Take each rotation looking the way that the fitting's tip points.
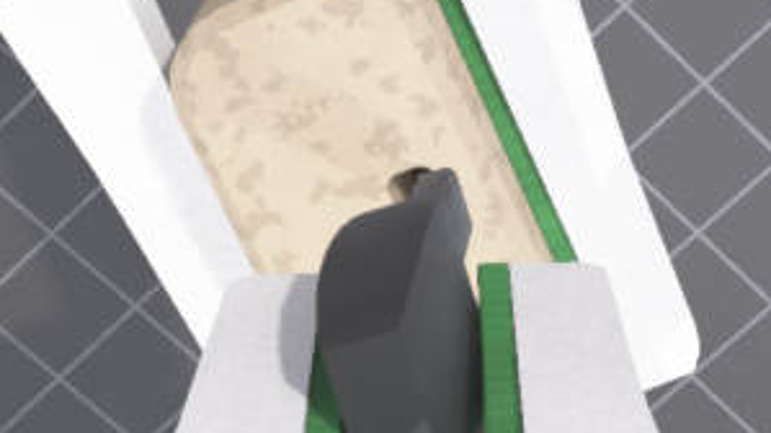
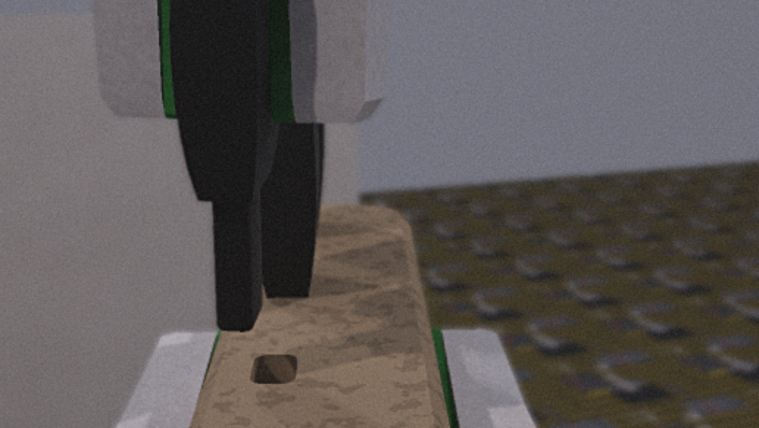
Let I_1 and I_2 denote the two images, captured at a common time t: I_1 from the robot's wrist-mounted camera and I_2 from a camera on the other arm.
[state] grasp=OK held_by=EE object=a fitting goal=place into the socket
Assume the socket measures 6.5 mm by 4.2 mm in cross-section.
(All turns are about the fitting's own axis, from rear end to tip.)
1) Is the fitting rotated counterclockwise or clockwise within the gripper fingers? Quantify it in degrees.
Counterclockwise, 15°
